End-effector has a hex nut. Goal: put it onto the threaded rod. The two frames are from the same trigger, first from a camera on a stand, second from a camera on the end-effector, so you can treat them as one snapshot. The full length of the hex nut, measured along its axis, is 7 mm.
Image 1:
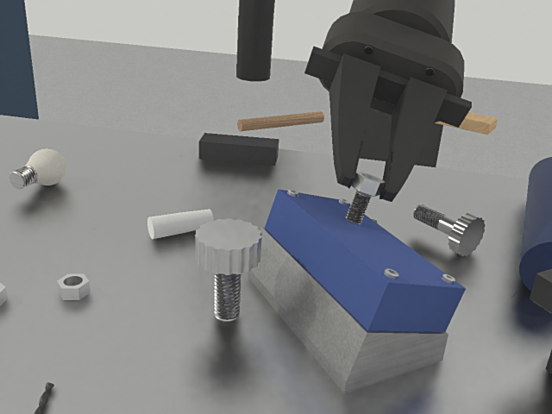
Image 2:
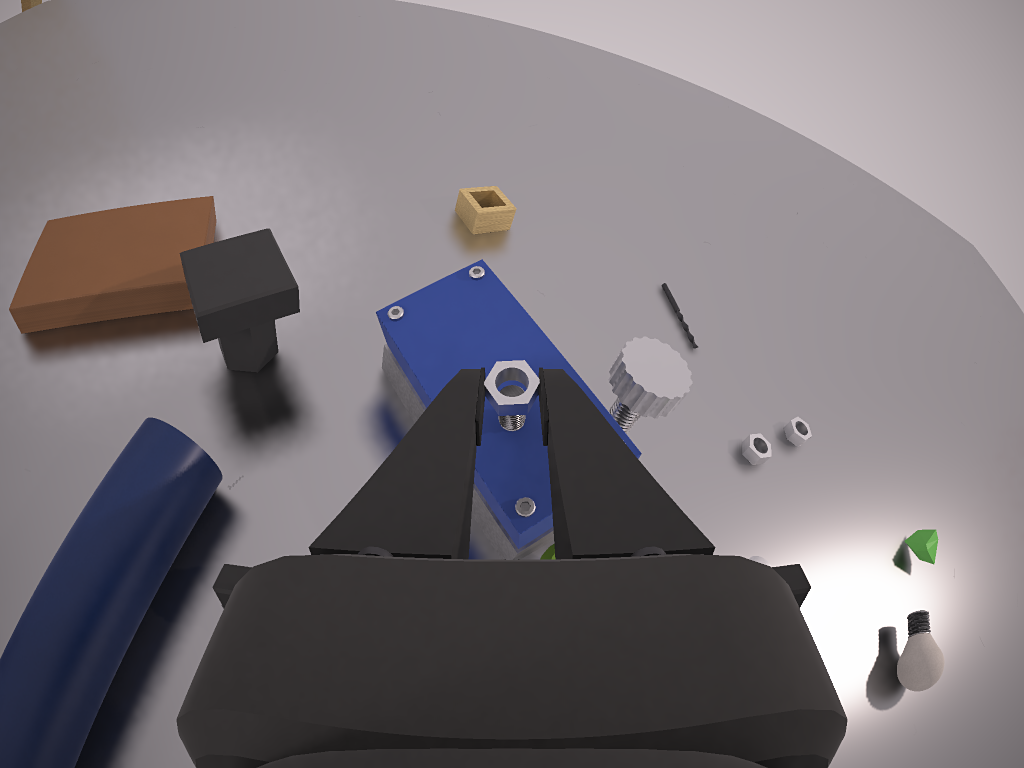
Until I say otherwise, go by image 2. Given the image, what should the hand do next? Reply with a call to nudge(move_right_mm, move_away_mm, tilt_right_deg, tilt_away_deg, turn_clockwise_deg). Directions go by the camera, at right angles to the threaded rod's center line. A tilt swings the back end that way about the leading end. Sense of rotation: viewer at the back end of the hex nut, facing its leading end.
nudge(0.0, -0.1, 0, 0, 0)
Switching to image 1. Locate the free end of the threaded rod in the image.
(364, 193)
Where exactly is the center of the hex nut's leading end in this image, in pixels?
(365, 190)
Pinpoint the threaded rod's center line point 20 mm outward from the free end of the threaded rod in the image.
(380, 152)
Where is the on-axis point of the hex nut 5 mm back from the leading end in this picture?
(369, 180)
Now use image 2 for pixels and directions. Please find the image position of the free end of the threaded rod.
(512, 396)
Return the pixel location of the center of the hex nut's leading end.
(512, 394)
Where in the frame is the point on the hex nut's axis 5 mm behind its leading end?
(512, 385)
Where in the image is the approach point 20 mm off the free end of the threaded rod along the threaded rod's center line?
(512, 357)
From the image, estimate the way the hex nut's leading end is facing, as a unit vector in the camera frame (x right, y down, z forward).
[0.00, 0.48, 0.87]
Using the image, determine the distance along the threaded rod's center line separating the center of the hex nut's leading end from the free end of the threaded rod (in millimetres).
1 mm
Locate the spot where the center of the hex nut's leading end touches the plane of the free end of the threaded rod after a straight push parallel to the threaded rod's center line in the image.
(512, 396)
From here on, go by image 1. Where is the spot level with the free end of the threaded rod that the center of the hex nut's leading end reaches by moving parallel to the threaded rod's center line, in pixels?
(364, 193)
